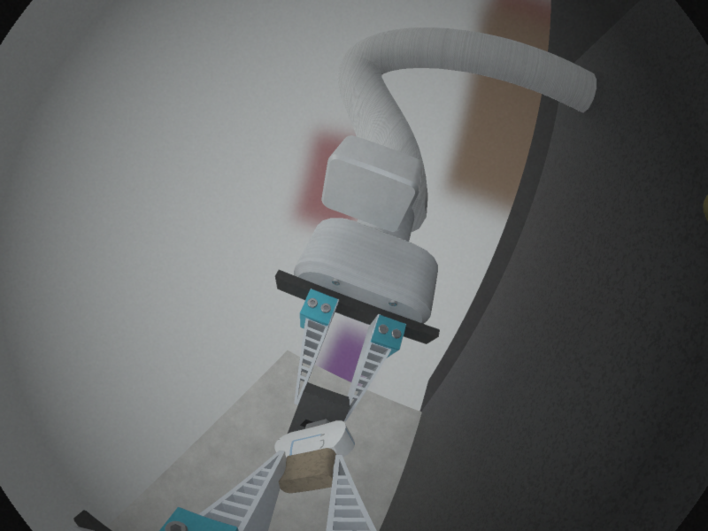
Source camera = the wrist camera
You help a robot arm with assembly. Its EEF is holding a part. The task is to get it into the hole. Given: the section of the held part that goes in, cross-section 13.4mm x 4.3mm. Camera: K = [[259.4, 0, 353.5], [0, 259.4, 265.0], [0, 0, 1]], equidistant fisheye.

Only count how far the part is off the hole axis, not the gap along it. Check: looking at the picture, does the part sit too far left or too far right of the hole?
Too far right

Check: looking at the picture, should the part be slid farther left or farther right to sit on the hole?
Farther left

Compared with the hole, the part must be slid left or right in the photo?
Left

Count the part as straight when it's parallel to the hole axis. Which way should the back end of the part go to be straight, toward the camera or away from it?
Toward the camera, by 9.9°.

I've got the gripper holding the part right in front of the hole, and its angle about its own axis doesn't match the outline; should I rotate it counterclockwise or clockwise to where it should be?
Rotate it 42.8° clockwise.

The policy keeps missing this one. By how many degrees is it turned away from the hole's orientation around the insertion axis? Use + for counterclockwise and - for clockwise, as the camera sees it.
42.8°

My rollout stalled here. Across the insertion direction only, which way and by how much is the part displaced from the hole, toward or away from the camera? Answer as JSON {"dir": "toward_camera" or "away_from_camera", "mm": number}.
{"dir": "toward_camera", "mm": 5}
